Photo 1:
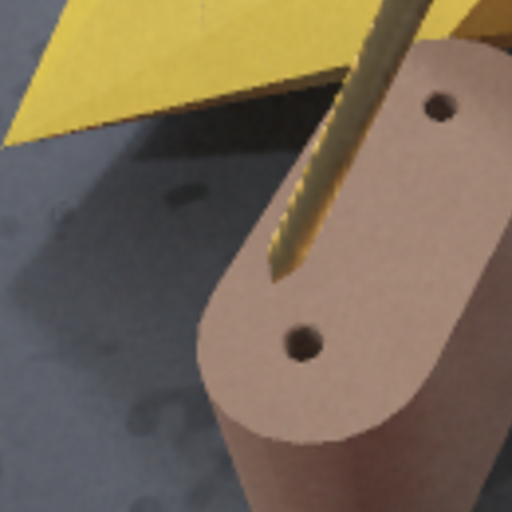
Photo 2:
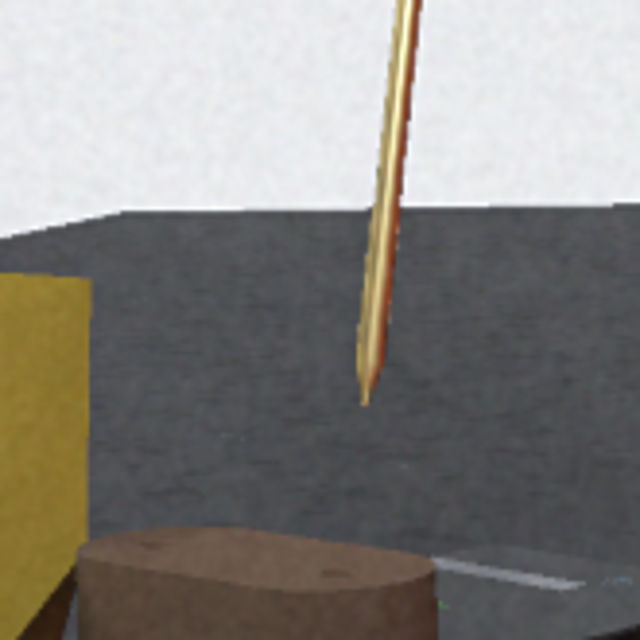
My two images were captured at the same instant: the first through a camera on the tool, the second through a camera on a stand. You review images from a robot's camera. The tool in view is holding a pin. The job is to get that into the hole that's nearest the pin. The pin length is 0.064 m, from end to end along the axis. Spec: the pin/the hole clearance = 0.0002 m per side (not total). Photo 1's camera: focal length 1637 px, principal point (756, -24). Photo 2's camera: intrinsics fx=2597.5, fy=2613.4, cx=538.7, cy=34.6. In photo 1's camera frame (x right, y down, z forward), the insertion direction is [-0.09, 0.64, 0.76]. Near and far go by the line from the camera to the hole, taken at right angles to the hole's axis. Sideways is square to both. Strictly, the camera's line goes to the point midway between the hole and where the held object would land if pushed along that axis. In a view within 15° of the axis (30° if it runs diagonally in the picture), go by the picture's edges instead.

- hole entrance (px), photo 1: (304, 342)
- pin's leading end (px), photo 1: (274, 281)
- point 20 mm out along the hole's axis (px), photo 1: (268, 205)
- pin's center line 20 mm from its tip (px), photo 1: (346, 128)
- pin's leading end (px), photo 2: (365, 405)
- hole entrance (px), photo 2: (338, 572)
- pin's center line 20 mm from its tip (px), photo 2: (388, 190)
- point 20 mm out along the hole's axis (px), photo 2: (333, 348)
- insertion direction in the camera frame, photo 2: [0.03, 1.00, 0.00]
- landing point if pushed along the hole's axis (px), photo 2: (369, 573)
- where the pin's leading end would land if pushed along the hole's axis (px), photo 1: (300, 378)

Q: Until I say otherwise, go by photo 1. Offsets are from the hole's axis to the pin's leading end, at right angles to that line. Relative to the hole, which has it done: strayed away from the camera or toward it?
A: toward

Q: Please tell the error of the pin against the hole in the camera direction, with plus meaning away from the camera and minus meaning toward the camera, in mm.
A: -2.8 mm

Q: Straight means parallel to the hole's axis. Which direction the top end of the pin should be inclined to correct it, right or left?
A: It should be inclined to the left.

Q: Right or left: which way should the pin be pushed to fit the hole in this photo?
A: It should be pushed to the right.

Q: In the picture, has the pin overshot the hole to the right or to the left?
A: It has overshot to the left.

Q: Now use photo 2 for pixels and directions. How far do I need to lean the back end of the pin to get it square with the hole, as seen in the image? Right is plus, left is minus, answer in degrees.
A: -8°

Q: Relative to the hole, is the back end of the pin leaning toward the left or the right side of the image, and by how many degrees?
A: Toward the right side, 8 degrees
